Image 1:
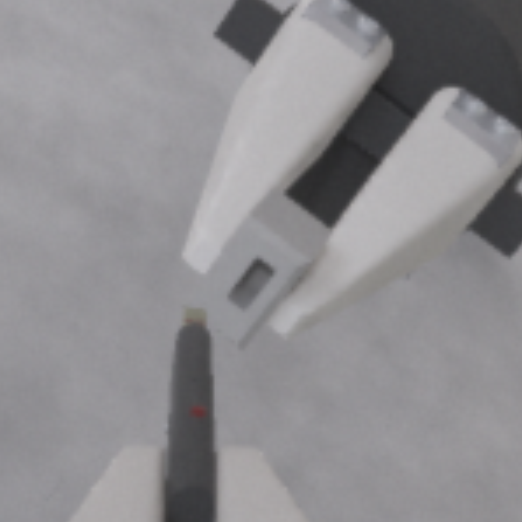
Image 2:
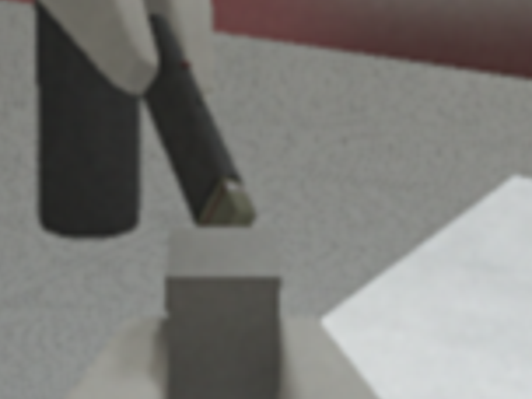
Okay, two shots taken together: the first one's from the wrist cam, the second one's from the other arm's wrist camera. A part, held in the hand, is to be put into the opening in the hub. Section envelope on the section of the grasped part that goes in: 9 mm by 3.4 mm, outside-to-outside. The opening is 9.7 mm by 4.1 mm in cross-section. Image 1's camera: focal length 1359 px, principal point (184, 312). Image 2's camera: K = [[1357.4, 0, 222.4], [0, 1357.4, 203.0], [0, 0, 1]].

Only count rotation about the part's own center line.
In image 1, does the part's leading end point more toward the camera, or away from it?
away
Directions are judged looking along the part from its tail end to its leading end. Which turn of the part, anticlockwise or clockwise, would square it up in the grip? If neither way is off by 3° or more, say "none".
anticlockwise
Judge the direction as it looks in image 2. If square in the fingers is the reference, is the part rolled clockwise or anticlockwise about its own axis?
anticlockwise
